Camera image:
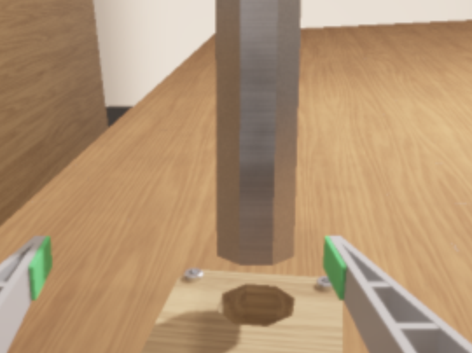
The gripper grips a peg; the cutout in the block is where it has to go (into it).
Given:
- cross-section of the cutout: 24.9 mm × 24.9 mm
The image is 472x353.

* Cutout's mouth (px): (256, 303)
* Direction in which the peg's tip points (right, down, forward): [0.02, 0.97, 0.24]
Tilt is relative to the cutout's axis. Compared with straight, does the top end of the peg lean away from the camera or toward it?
away
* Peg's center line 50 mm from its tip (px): (256, 94)
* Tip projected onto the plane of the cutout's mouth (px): (256, 303)
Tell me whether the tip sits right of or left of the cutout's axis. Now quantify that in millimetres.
Right, 0.1 mm
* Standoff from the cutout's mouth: 19.8 mm
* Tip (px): (254, 250)
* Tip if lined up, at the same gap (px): (254, 250)
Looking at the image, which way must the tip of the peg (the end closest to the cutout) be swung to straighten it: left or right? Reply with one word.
right
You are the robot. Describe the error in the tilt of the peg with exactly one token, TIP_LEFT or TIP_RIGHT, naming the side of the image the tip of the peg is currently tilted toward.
TIP_LEFT
